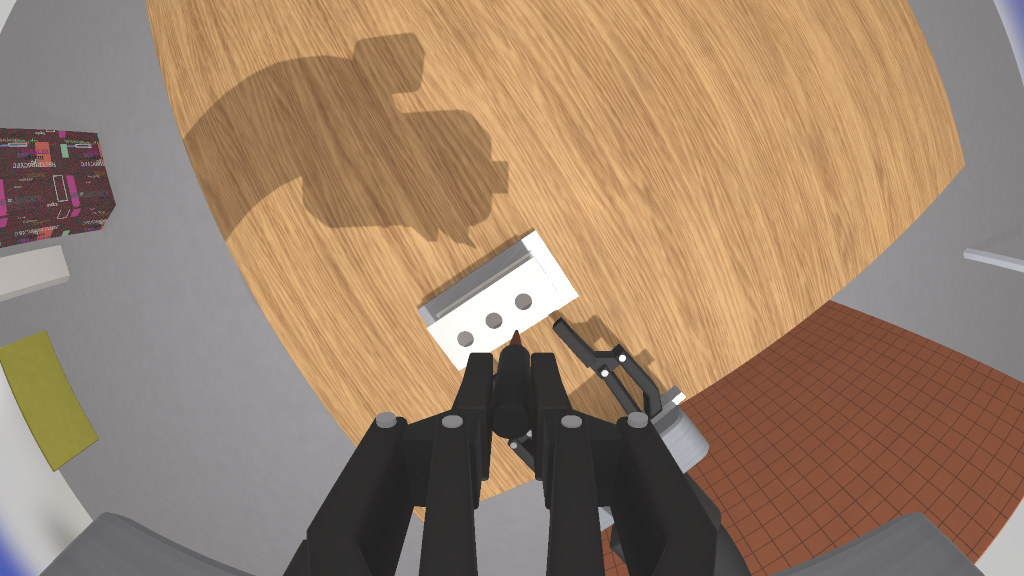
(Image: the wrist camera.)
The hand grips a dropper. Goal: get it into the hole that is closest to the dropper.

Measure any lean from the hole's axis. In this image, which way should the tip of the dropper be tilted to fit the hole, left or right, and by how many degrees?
Left, 2 degrees

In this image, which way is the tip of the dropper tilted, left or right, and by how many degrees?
Right, 2 degrees

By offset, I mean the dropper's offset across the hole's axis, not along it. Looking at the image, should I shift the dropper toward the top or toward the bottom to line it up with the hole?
Shift it toward the bottom of the image.

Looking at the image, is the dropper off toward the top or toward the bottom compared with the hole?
It's off toward the top of the image.

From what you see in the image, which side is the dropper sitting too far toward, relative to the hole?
The left

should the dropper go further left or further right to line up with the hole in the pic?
further right

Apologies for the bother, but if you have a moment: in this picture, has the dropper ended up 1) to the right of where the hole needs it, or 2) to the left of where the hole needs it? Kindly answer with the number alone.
2
